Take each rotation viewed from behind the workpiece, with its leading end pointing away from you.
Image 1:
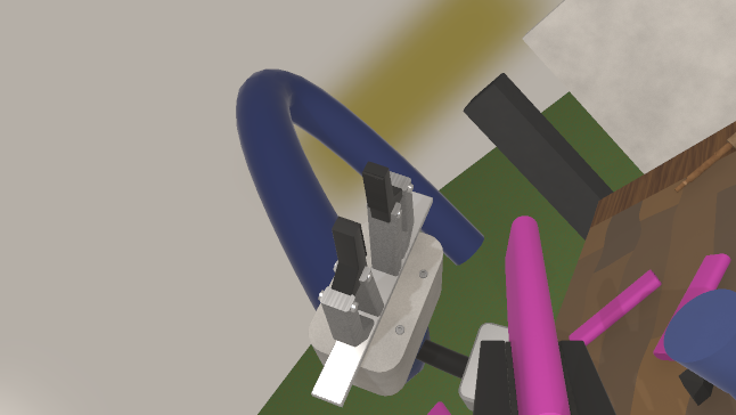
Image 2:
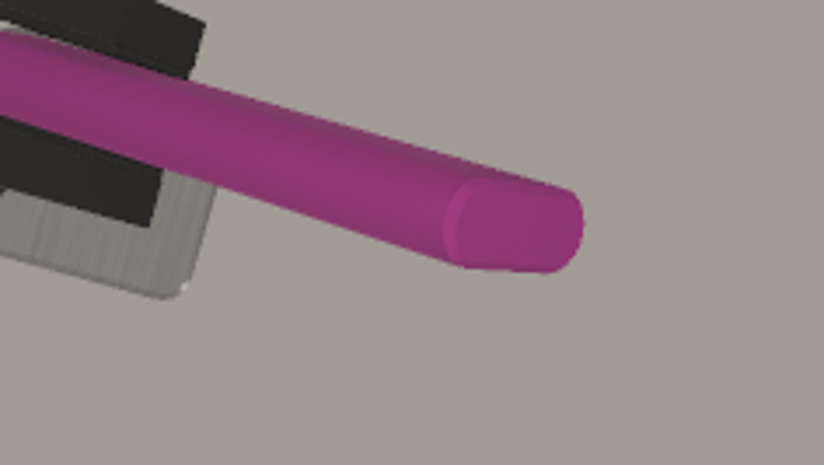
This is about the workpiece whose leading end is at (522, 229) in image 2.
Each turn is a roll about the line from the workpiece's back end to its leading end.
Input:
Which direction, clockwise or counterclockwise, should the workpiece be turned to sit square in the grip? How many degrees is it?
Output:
counterclockwise, 8.8°

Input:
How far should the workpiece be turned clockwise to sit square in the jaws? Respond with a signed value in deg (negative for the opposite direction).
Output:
-8.8
